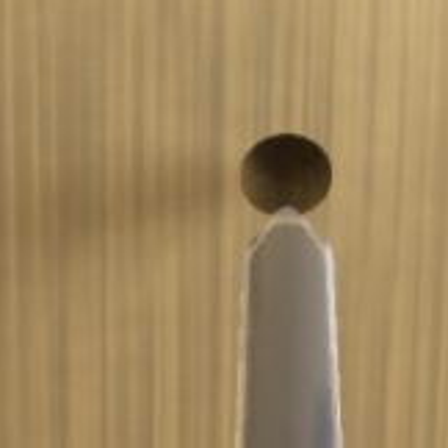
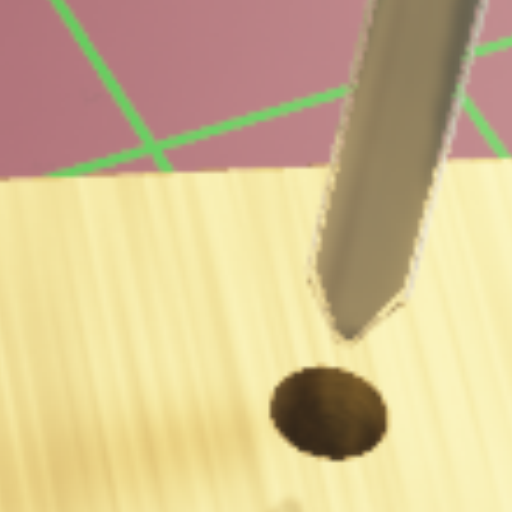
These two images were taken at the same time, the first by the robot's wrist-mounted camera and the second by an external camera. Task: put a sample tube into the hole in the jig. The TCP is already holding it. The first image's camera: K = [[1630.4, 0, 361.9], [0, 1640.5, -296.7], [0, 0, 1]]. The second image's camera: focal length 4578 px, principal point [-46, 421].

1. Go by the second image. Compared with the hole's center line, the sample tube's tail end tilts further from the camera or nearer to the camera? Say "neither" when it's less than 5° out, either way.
neither
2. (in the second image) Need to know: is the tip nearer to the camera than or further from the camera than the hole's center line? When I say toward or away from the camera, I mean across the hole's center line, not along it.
further
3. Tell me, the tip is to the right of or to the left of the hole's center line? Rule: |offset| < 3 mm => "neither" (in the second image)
neither
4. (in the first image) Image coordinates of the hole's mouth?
[285, 175]
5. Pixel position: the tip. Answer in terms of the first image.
[287, 216]
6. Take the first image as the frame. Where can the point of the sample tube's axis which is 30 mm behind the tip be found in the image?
[288, 435]
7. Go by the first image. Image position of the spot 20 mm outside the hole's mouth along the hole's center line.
[287, 294]
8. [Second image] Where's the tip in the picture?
[344, 336]
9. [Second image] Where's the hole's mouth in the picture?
[329, 412]
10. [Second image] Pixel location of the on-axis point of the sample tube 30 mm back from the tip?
[408, 78]
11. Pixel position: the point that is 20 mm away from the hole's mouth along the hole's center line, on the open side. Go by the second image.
[369, 246]
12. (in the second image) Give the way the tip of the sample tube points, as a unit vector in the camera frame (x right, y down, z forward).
[-0.09, 0.61, 0.79]
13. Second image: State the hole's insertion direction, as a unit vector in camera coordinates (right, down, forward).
[-0.09, 0.63, 0.77]
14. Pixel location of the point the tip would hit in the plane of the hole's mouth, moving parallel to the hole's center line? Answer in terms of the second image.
[328, 405]
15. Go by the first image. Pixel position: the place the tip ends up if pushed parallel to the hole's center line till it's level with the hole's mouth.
[286, 169]
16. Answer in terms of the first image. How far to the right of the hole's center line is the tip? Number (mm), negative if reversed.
0
